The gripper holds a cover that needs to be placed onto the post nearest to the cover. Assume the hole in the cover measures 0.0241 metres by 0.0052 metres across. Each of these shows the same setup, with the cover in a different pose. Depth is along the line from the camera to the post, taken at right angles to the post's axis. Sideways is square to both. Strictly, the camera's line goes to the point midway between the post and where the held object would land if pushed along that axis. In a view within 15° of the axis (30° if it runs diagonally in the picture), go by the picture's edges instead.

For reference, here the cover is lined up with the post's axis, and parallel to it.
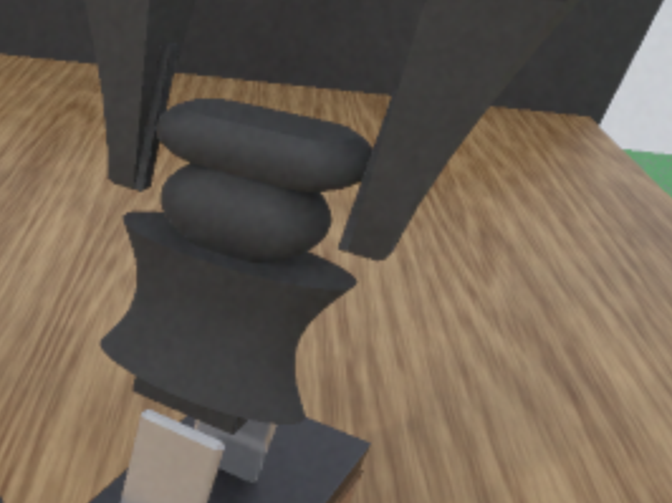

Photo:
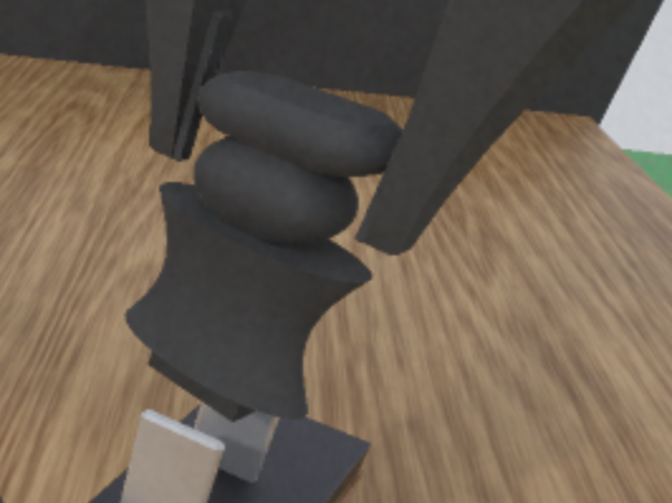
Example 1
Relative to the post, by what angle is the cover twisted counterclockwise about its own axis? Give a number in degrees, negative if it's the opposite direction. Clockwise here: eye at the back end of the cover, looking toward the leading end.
-14
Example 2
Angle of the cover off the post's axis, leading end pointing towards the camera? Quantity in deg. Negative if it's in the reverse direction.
0
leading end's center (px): (199, 388)
